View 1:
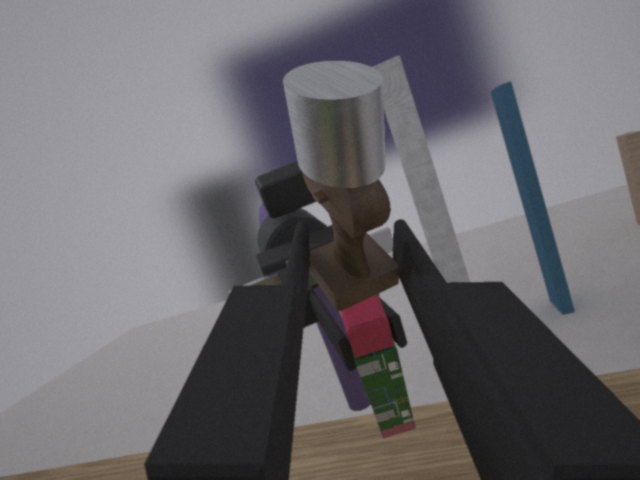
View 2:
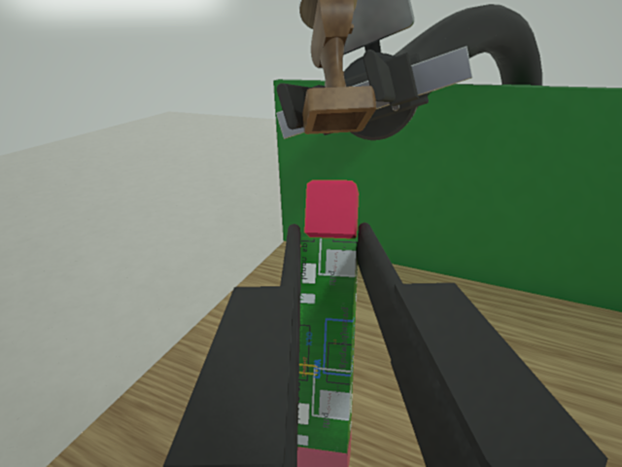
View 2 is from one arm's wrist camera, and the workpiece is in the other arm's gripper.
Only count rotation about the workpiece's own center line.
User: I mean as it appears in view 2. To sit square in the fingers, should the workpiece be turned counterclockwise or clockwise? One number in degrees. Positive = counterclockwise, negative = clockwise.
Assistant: 26

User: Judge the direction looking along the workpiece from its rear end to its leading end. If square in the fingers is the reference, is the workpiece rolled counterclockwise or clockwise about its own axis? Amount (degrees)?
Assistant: 26 degrees counterclockwise

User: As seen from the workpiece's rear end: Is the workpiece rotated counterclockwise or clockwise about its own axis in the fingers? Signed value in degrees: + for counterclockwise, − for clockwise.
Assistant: 26

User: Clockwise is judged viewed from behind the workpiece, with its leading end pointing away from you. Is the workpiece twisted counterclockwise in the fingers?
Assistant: yes
